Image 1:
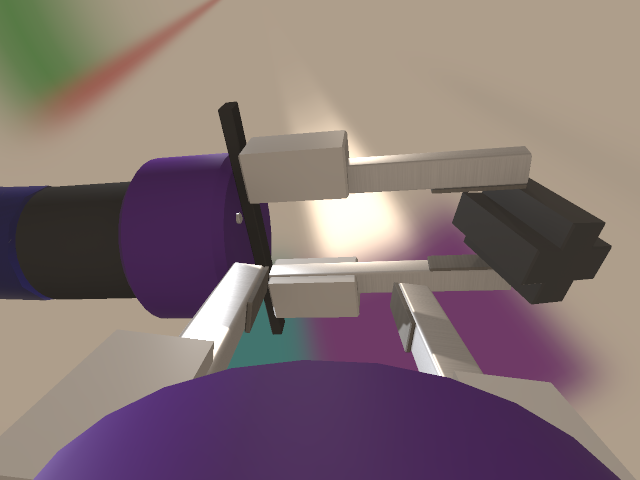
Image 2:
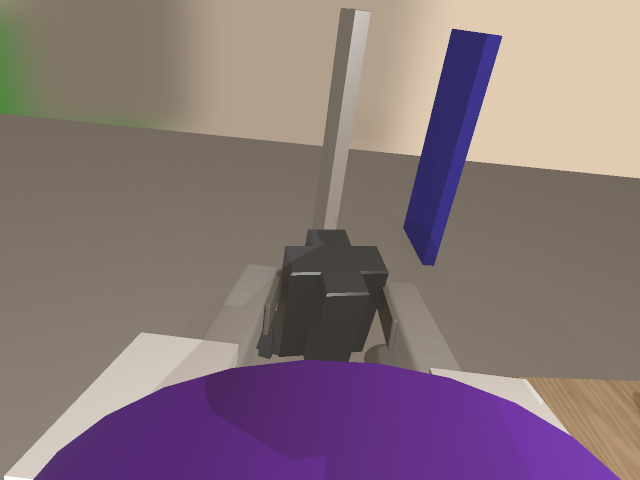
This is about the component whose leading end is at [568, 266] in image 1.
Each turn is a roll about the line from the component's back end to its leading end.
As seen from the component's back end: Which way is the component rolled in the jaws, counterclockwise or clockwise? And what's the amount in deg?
15 degrees counterclockwise
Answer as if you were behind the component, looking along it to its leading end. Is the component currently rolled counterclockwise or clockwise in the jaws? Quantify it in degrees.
15 degrees counterclockwise
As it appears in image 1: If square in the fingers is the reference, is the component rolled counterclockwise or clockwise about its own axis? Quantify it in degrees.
15 degrees clockwise
